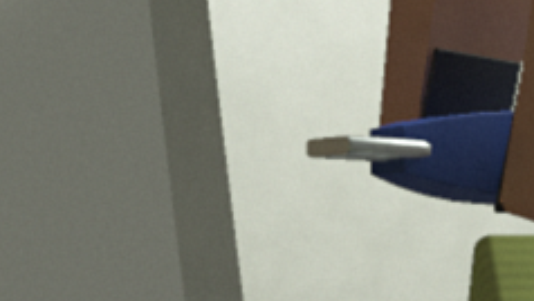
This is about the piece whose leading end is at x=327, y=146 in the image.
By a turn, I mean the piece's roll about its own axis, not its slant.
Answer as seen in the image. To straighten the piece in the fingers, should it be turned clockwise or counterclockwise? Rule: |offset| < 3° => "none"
clockwise
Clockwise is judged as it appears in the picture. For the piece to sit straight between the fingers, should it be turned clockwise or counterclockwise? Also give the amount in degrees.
16° clockwise
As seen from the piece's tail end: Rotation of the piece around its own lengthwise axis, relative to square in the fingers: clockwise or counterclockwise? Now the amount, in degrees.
16° clockwise
